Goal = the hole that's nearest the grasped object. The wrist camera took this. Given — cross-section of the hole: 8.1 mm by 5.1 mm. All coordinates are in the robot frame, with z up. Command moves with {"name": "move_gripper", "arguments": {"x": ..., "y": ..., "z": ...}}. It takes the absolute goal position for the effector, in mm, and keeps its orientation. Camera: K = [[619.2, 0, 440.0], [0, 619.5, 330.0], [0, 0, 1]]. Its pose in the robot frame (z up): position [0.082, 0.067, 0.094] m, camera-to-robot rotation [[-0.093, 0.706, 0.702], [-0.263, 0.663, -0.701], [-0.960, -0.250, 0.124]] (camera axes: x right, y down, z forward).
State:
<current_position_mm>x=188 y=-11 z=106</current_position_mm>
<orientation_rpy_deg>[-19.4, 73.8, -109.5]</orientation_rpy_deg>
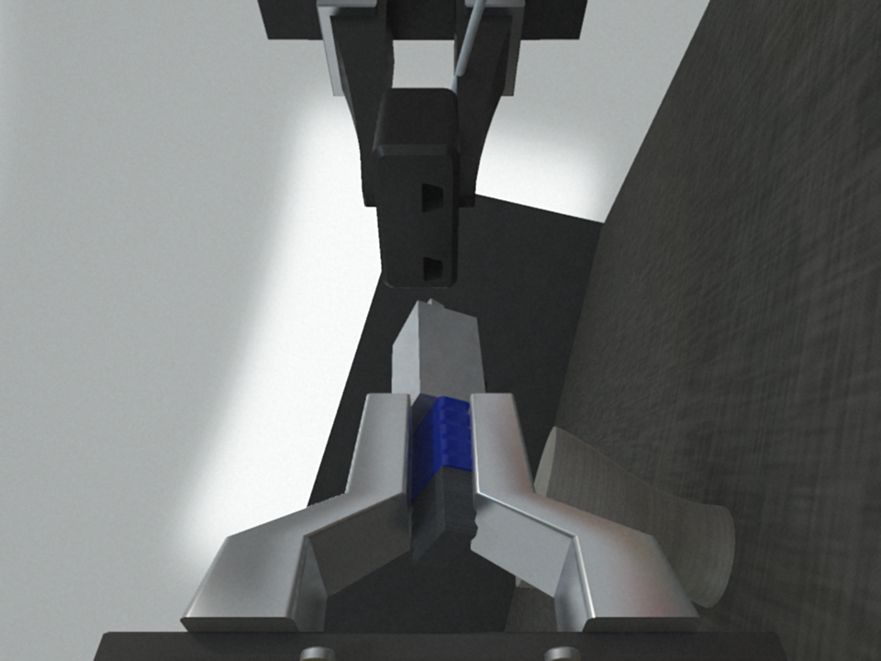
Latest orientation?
[-19.4, 73.8, -109.5]
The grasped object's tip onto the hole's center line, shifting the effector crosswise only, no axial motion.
{"name": "move_gripper", "arguments": {"x": 183, "y": -11, "z": 106}}
